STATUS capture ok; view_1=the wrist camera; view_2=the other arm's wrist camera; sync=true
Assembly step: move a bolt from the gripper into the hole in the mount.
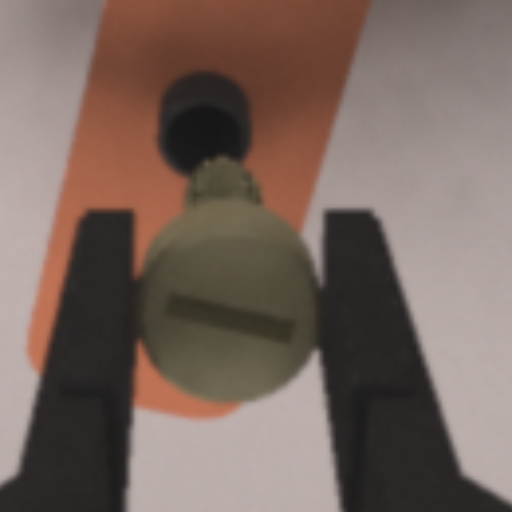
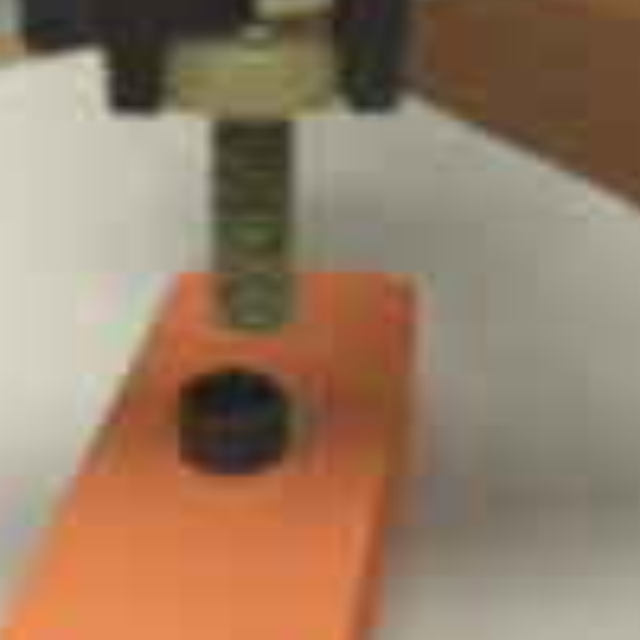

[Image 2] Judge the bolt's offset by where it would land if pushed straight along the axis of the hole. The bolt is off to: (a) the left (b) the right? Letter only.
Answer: b
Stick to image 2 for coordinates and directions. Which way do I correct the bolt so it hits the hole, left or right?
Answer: left
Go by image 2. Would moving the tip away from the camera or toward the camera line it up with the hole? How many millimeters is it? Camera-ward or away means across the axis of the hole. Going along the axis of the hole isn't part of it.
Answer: away, 3 mm
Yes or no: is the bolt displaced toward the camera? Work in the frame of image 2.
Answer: Yes
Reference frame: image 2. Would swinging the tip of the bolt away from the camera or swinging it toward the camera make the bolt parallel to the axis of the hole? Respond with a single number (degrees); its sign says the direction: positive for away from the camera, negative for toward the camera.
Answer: 10.9
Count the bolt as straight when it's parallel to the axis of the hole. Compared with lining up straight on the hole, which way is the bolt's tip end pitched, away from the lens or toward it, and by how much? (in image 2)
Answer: Toward the lens, 10.9°
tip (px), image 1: [222, 196]
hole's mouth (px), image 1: [204, 140]
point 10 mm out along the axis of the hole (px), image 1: [203, 174]
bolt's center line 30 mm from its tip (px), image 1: [227, 286]
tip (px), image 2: [253, 328]
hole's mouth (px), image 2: [231, 392]
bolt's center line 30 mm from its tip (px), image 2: [251, 107]
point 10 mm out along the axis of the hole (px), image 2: [230, 328]
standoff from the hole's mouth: 11 mm
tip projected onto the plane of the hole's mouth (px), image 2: [253, 401]
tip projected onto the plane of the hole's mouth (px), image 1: [222, 156]
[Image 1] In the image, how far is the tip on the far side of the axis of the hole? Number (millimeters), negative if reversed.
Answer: 3
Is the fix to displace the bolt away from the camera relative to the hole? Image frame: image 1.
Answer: No
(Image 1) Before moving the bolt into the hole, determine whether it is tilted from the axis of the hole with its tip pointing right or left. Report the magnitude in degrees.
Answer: left, 0.9°
